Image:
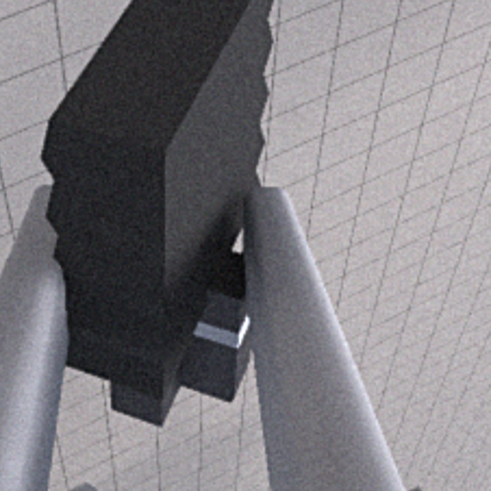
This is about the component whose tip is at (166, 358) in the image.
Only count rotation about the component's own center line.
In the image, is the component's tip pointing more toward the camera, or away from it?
Away

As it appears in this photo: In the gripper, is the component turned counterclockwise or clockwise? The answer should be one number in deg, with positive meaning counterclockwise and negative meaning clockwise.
-21

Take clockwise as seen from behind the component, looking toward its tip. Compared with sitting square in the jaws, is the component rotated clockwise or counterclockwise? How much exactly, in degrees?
Clockwise, 21°

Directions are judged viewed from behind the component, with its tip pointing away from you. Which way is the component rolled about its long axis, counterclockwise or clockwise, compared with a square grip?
Clockwise
